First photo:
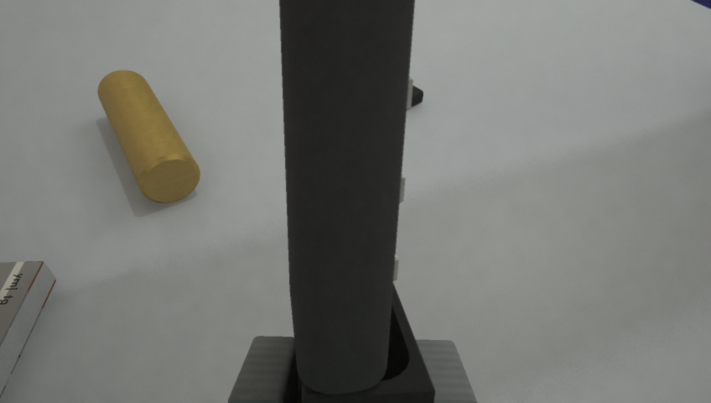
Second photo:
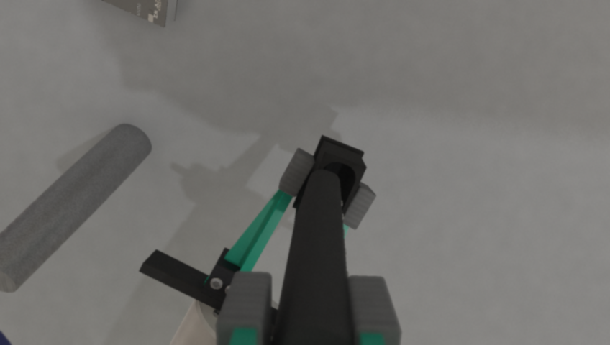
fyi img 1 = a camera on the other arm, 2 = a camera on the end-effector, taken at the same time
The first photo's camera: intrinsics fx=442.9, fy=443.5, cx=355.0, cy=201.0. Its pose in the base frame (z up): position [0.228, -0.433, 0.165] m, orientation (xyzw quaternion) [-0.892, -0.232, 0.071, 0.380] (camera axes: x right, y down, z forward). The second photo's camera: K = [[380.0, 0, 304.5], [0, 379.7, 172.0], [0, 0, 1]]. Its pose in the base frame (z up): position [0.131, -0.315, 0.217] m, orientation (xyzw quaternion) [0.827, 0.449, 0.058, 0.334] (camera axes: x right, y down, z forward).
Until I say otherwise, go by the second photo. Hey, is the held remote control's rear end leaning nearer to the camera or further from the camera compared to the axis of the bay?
further
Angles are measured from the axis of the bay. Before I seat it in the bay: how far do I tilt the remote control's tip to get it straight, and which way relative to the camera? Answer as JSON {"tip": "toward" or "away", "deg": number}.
{"tip": "away", "deg": 3}
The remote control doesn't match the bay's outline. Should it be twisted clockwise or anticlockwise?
clockwise
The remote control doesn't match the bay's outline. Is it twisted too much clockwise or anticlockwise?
anticlockwise
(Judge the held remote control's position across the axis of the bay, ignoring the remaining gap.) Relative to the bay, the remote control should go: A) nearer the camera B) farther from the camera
A
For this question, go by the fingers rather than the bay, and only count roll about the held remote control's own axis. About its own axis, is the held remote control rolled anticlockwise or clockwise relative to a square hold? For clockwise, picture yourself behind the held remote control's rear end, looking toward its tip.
clockwise
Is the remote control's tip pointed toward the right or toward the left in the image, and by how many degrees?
Toward the right, 2°
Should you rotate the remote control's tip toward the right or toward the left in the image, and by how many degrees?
Toward the left, 2°
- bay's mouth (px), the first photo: [355, 317]
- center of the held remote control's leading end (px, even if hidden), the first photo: [332, 325]
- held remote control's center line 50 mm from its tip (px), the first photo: [336, 6]
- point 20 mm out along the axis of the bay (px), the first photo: [359, 214]
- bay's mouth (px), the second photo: [329, 197]
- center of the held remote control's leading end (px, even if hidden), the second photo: [317, 202]
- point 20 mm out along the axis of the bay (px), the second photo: [331, 215]
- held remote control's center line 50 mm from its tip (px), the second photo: [312, 266]
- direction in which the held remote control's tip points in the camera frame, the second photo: [0.06, -0.32, 0.94]
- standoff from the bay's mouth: 1 mm
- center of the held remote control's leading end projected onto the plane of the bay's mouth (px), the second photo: [316, 201]
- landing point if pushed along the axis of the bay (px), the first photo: [332, 330]
